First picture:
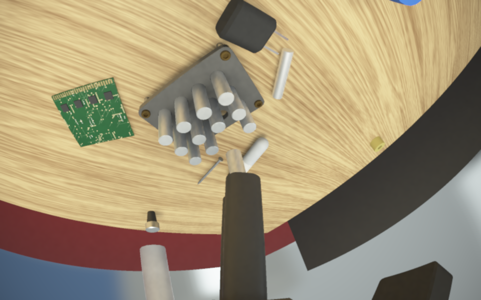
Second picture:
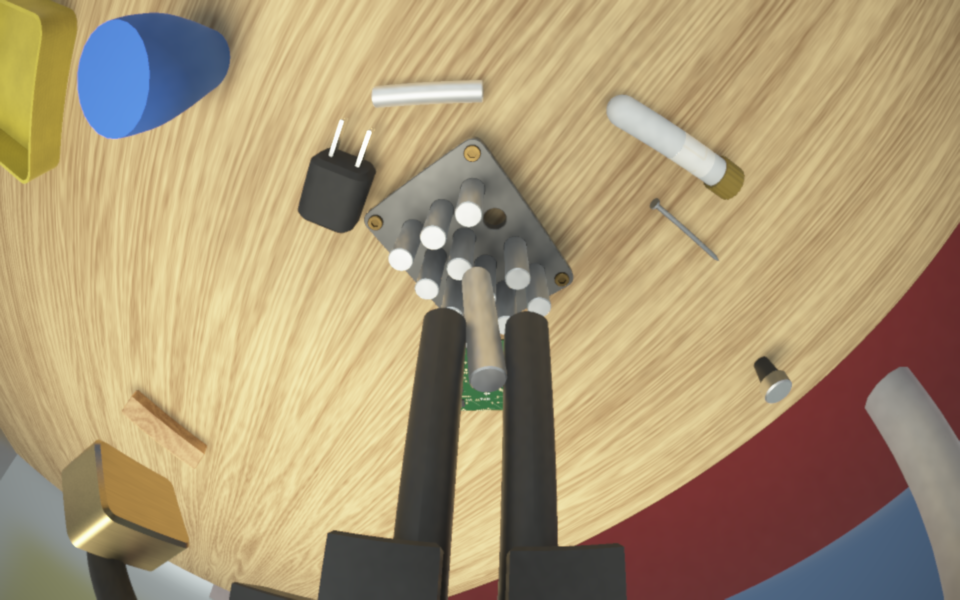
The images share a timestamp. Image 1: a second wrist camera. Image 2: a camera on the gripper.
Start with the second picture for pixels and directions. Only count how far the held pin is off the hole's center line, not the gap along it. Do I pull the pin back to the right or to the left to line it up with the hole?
right
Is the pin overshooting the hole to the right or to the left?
left
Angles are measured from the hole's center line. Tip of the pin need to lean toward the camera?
No
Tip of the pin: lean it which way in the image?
Right
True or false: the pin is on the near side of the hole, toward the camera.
False
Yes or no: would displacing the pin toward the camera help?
Yes
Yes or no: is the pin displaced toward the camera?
No
